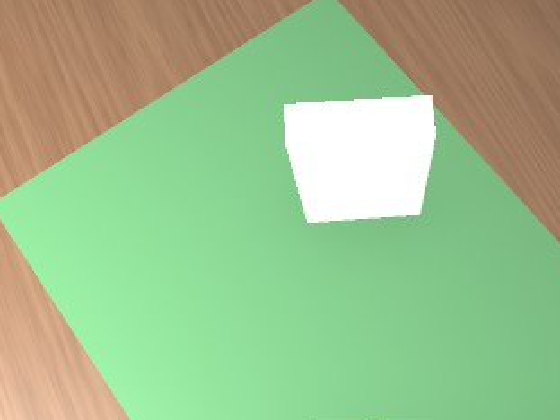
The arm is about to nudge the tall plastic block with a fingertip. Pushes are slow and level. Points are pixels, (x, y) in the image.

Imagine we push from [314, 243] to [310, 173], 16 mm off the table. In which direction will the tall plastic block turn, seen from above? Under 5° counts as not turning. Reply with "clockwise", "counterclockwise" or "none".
clockwise
